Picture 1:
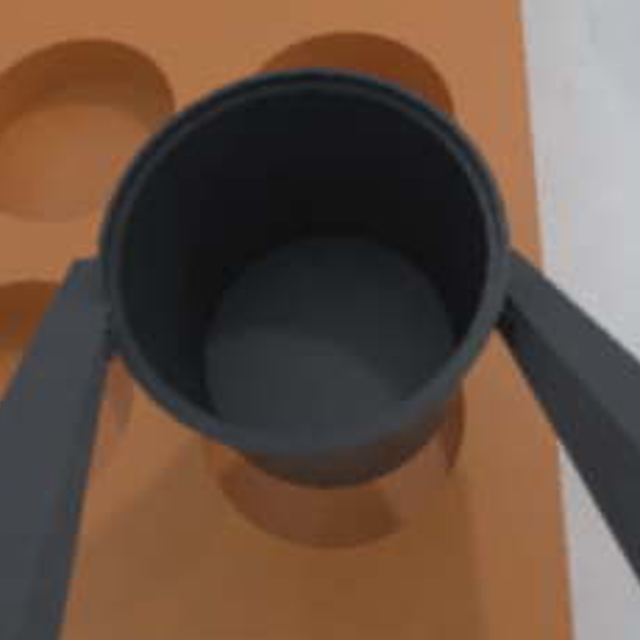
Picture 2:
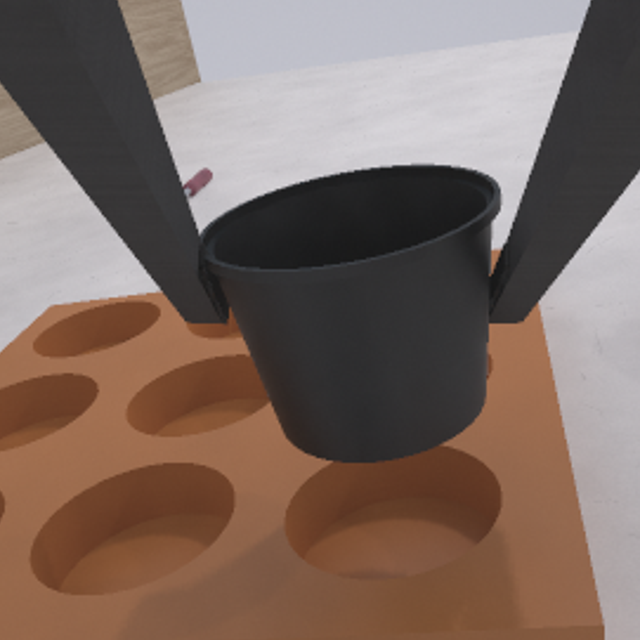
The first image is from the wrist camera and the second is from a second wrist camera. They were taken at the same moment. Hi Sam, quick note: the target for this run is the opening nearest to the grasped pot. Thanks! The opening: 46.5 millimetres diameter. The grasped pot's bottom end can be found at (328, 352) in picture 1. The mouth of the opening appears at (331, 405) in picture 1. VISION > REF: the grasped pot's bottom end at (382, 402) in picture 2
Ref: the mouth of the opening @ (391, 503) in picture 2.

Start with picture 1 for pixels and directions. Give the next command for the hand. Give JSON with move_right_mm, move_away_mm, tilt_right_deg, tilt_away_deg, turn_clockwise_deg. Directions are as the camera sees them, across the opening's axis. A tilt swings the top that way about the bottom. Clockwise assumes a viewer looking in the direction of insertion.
{"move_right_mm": -1.9, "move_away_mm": 1.0, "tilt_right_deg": 0, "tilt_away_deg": 1, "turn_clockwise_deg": 0}
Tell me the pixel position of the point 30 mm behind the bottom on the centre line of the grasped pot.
(307, 269)
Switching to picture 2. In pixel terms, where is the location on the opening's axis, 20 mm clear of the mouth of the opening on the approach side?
(376, 423)
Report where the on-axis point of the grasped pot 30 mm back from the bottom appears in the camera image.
(356, 261)
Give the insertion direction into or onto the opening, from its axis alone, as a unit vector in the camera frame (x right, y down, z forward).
[0.17, 0.88, 0.44]
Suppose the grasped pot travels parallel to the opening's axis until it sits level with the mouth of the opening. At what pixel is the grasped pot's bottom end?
(401, 504)
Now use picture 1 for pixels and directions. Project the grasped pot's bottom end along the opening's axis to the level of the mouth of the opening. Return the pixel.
(343, 408)
